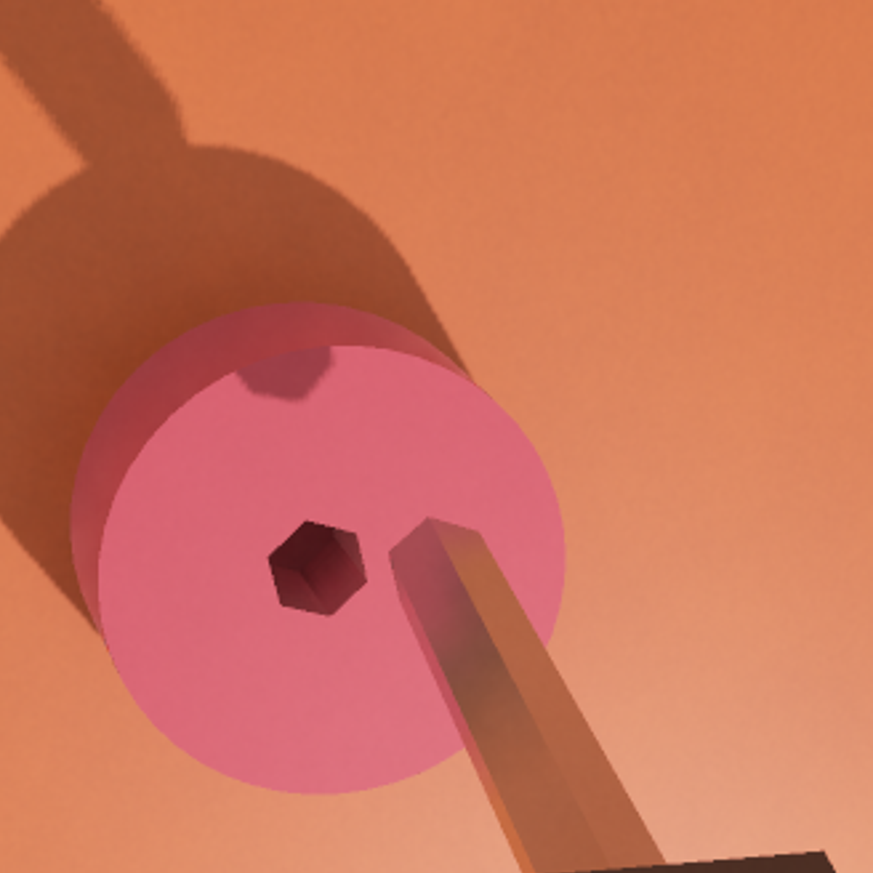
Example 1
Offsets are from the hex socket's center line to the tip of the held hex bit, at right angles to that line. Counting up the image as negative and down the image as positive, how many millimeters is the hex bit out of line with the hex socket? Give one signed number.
-4.2 mm
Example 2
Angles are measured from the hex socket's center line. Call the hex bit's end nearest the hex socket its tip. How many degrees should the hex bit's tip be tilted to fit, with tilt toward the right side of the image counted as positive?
-7°
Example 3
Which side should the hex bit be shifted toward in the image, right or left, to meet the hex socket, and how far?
Left, 6.6 mm
